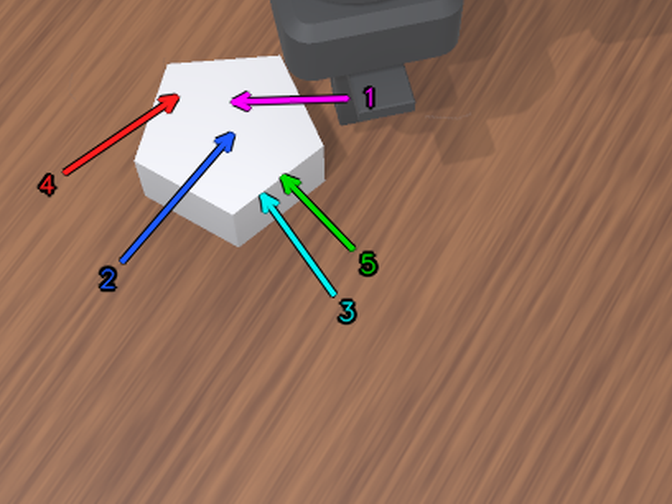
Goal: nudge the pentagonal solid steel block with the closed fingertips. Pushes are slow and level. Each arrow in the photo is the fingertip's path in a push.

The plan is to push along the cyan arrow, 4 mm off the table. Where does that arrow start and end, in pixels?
From (333, 294) to (263, 196)

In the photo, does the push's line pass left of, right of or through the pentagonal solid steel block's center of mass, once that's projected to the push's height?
Through it

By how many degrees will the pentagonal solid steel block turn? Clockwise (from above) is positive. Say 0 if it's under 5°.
0
